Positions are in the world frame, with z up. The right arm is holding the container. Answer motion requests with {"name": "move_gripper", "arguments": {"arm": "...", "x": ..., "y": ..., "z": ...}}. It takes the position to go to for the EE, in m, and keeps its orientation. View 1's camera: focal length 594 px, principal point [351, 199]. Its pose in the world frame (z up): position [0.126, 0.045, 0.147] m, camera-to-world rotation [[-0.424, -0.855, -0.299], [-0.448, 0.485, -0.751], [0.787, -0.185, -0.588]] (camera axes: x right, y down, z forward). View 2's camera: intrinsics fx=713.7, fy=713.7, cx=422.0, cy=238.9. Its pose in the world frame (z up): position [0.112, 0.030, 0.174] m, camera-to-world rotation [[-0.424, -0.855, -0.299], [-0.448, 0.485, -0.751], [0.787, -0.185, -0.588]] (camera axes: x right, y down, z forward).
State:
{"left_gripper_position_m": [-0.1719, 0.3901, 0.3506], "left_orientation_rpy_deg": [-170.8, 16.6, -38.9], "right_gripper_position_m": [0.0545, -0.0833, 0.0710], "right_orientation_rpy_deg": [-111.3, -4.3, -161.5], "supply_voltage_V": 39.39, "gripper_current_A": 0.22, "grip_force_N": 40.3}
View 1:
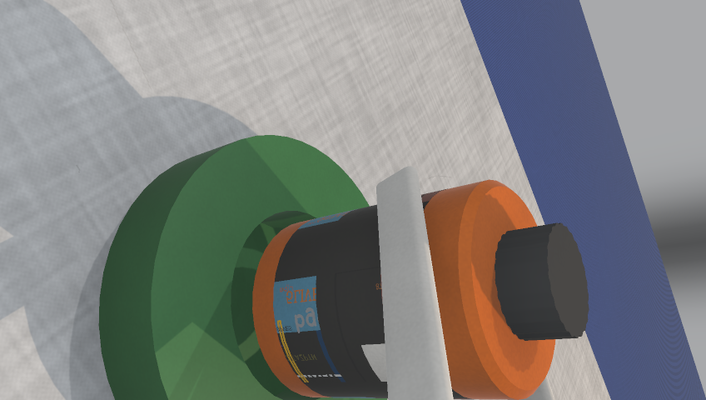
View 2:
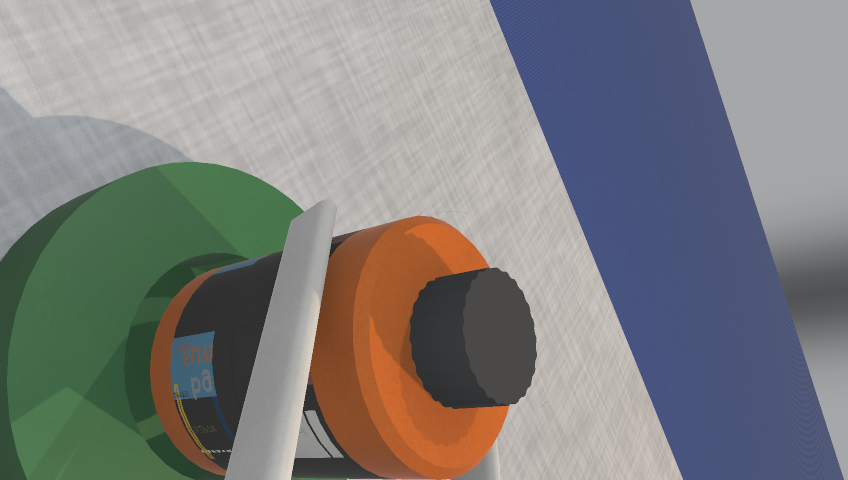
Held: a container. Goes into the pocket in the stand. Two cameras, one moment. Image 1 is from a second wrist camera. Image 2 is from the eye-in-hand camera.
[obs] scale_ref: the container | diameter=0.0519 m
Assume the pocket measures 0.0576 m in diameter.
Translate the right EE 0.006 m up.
{"name": "move_gripper", "arguments": {"arm": "right", "x": 0.0545, "y": -0.0833, "z": 0.0770}}
